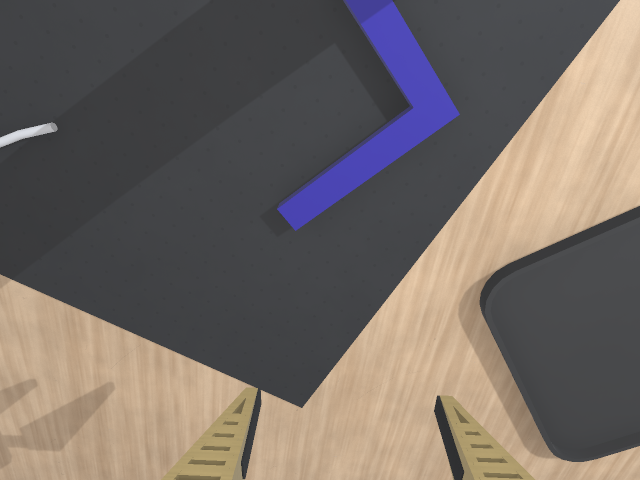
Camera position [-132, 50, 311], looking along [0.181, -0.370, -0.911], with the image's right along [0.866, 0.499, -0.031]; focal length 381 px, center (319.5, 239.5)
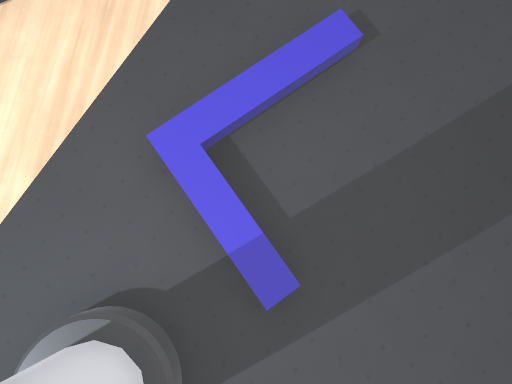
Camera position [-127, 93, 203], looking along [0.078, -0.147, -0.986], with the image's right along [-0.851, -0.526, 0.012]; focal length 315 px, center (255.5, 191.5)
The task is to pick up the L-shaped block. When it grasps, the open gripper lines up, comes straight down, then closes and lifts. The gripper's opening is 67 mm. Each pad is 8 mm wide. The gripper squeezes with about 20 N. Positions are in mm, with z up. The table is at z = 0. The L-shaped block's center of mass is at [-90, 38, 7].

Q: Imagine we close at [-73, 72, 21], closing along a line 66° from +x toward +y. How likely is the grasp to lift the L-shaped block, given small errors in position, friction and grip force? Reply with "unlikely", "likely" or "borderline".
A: unlikely
